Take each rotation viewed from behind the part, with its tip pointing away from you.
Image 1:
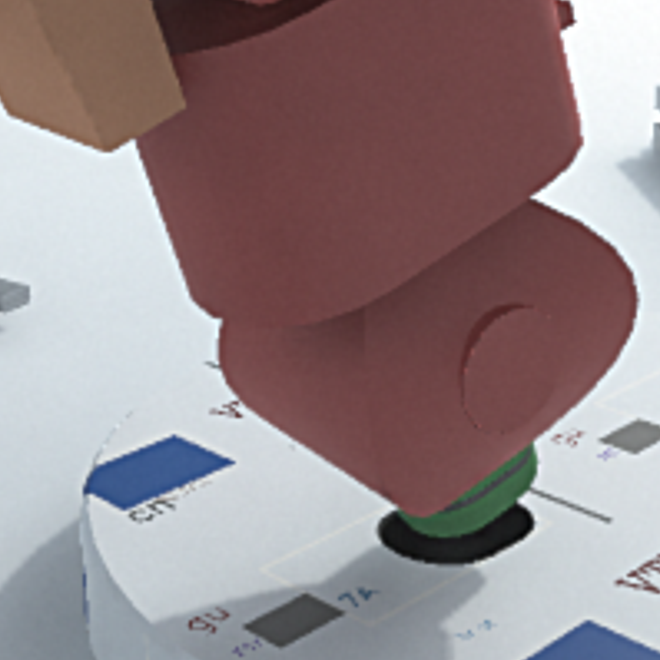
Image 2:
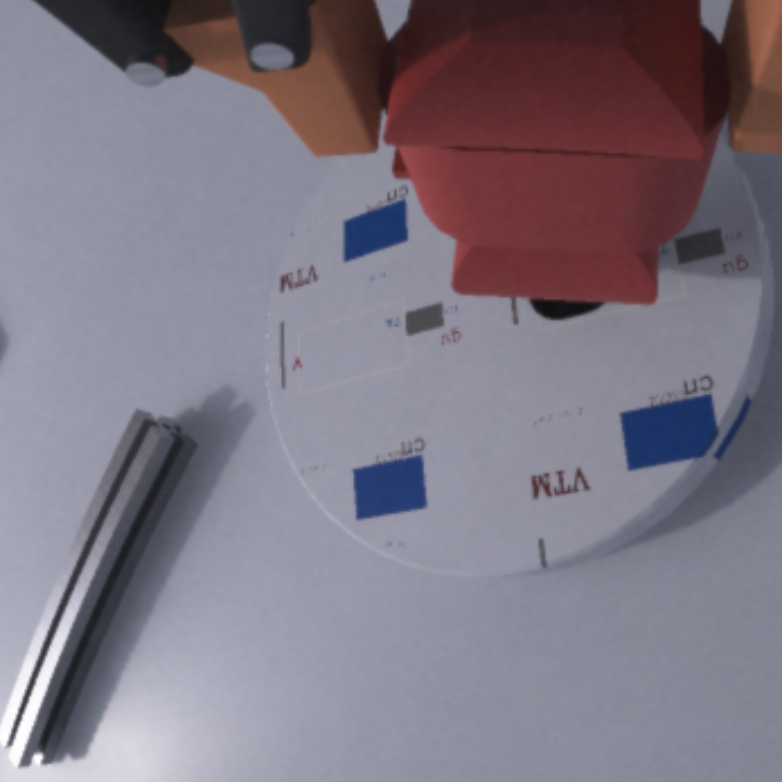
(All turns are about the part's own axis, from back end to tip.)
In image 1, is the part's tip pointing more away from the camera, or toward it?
away
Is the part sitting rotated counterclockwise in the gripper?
no
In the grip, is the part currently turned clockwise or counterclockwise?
clockwise
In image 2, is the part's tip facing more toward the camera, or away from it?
away
